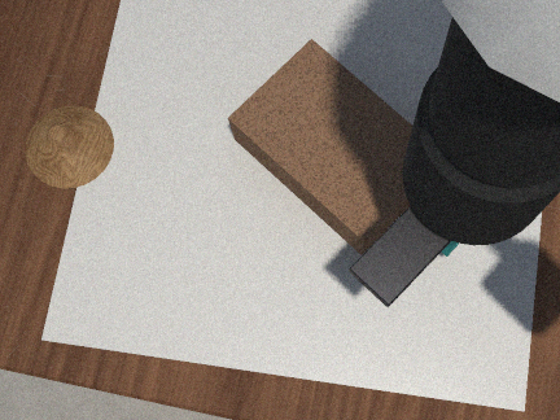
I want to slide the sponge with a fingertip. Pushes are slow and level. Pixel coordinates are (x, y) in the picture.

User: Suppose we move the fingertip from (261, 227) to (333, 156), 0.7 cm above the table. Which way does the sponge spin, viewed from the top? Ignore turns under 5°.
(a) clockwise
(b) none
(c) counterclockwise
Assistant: b
